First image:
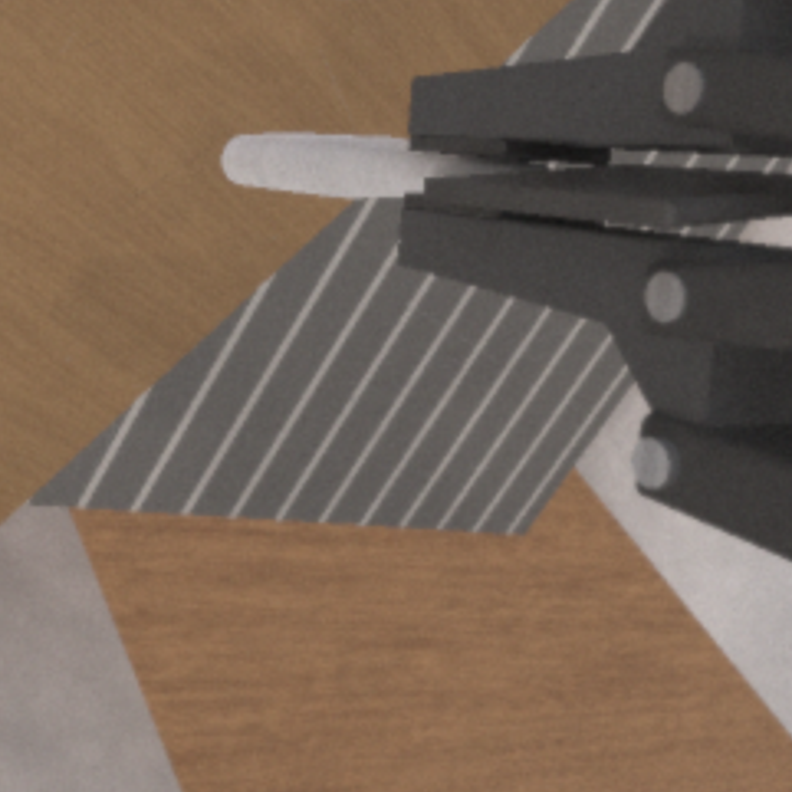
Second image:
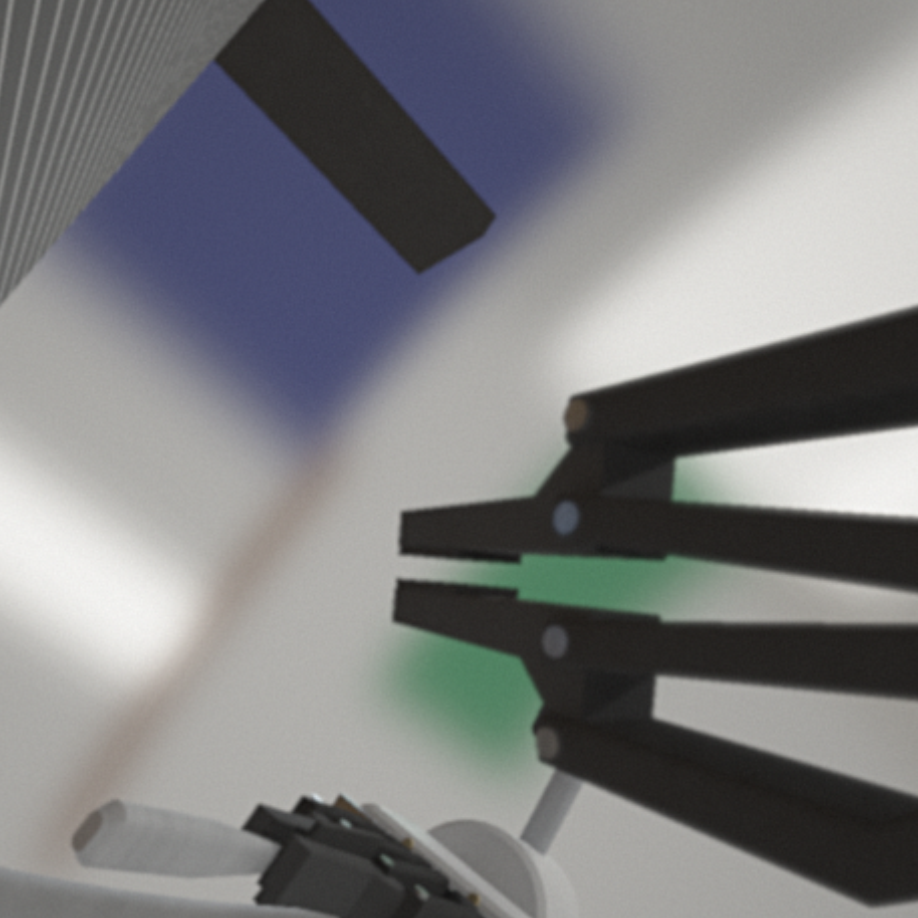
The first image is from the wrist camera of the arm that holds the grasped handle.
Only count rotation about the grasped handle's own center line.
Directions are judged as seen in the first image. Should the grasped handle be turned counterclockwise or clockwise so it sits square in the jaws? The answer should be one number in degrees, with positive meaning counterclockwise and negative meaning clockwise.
-7.2
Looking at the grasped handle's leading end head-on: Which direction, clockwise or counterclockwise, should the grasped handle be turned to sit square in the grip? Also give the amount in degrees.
Counterclockwise, 7.2 deg
